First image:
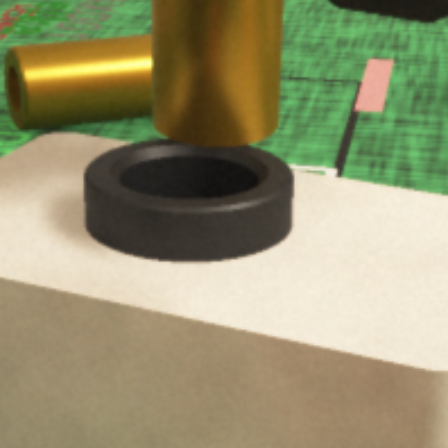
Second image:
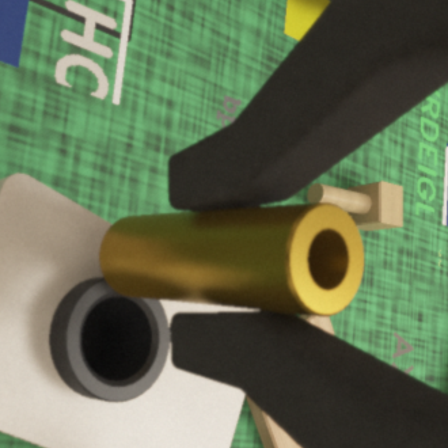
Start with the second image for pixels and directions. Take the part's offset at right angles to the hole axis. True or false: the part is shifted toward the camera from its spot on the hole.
False
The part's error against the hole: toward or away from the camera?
Away
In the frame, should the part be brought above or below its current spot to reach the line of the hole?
Below
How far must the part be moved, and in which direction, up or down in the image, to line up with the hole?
15.6 mm down
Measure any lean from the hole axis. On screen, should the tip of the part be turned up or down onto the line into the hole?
down
